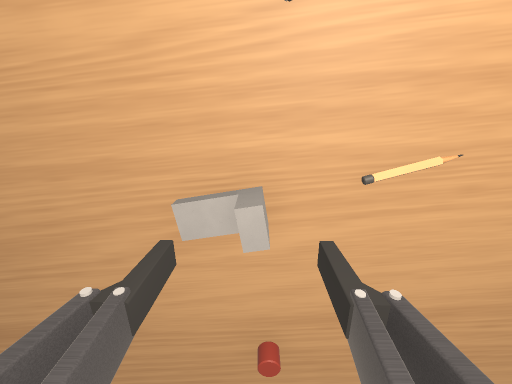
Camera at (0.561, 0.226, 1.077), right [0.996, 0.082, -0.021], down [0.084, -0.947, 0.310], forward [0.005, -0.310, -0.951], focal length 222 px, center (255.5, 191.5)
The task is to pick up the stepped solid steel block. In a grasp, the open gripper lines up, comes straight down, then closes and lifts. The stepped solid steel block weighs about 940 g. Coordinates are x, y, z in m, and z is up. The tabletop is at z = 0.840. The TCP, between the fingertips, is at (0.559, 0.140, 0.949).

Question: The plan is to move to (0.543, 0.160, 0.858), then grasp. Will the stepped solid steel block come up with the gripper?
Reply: No.
